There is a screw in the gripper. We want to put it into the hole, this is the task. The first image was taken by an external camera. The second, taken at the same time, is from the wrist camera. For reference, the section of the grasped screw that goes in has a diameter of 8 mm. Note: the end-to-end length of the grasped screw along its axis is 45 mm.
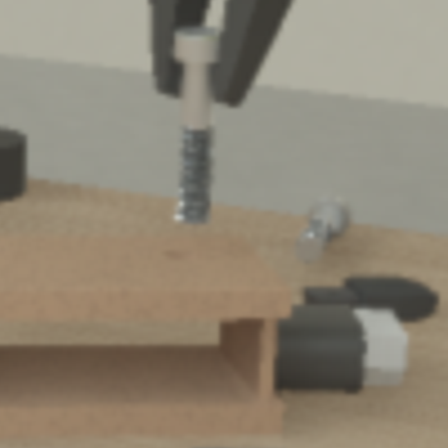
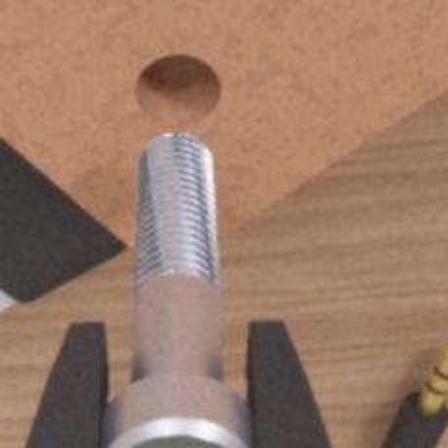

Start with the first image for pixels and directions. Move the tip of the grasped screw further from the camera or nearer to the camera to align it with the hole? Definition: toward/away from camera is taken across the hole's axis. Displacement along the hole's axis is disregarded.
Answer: nearer
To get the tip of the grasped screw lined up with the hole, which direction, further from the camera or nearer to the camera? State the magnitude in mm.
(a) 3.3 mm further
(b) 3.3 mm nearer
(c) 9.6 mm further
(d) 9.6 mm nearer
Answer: b
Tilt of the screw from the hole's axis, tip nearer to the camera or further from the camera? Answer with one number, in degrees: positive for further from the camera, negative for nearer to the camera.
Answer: 3
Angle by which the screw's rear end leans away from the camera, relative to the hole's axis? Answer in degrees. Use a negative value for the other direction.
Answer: -3
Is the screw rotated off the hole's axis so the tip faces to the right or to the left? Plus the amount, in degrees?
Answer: right, 1 deg
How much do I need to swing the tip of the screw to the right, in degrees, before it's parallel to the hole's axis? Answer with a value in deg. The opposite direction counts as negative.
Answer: -1
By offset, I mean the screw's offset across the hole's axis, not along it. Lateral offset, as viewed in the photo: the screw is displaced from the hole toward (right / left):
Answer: Right
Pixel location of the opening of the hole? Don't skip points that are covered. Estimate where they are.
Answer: (182,255)
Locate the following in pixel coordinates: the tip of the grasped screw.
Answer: (193,220)
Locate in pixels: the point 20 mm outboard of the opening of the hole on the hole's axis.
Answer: (187,170)
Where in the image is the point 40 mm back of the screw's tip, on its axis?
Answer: (200,52)
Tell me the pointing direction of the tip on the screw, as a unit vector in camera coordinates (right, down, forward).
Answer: [-0.01, 0.95, 0.33]
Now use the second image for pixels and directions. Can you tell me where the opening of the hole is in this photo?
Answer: (178,91)
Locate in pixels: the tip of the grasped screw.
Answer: (175,163)
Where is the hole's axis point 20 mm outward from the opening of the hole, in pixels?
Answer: (182,208)
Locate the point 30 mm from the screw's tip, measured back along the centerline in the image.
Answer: (177,355)
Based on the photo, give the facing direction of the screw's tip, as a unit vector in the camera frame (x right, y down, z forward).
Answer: [0.01, -0.57, 0.82]
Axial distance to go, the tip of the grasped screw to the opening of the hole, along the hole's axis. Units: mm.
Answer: 7.6 mm
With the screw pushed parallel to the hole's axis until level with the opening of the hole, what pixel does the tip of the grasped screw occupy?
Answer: (174,121)
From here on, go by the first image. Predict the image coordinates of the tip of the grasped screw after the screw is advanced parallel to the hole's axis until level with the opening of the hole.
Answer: (192,252)
